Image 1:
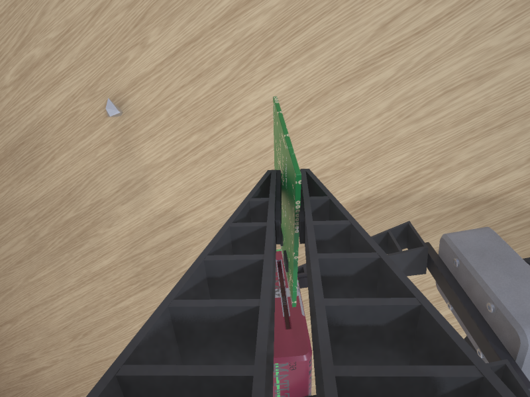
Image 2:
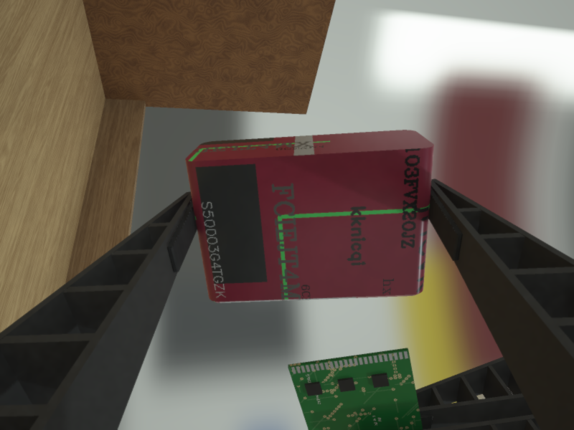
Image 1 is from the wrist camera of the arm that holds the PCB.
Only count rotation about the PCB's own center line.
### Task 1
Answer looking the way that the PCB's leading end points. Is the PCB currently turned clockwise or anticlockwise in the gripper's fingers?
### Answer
Anticlockwise

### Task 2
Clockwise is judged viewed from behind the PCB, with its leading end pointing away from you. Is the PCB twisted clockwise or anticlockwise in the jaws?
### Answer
Anticlockwise
